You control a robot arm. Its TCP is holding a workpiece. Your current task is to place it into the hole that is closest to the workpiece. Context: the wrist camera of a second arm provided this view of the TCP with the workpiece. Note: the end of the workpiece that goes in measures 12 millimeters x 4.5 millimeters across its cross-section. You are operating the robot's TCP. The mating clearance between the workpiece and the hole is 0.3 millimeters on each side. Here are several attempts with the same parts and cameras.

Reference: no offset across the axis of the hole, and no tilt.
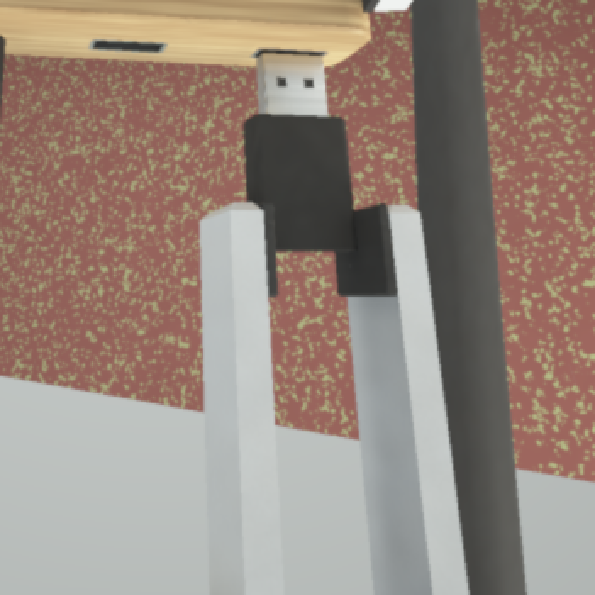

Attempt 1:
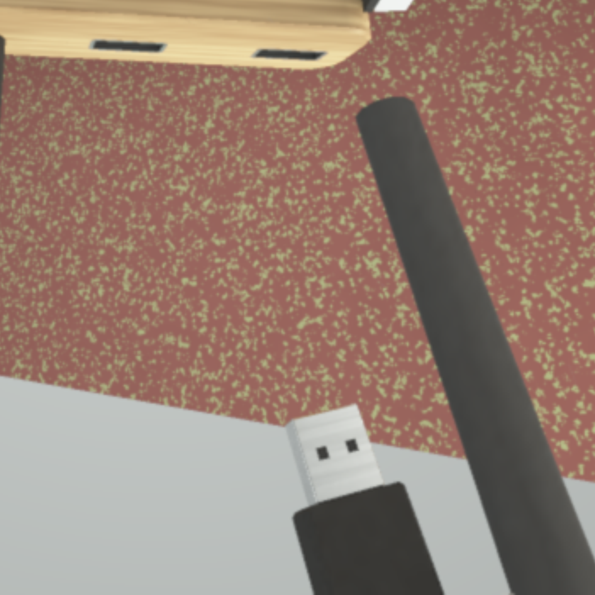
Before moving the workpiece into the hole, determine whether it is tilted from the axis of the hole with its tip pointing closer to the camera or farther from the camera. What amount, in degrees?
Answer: 14 degrees farther
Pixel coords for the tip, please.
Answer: (320, 413)

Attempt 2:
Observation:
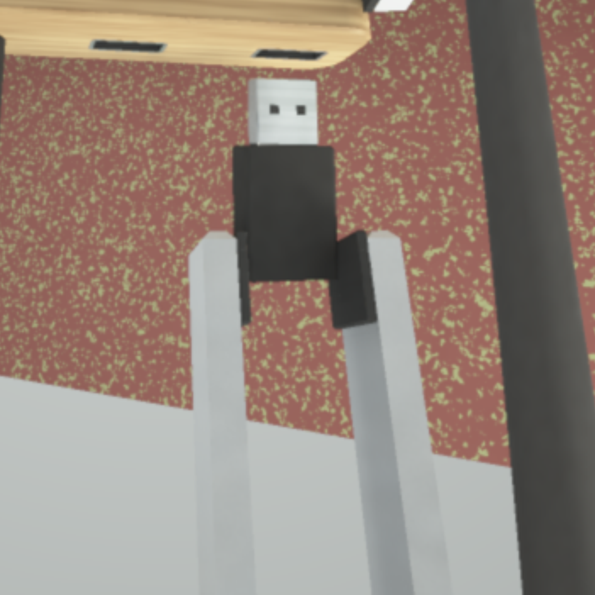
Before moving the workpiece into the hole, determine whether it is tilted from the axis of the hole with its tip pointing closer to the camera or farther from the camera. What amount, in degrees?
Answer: 10 degrees closer
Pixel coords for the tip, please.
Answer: (282, 79)

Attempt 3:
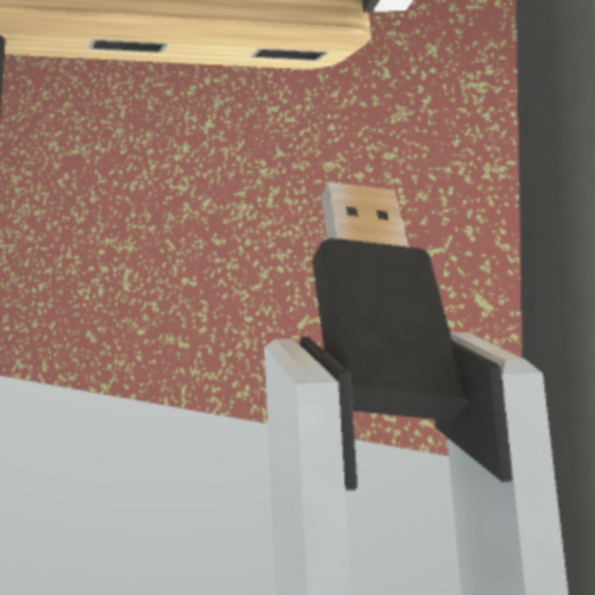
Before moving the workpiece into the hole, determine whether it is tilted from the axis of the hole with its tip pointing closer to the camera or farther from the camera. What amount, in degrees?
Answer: 29 degrees farther
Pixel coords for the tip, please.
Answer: (357, 192)
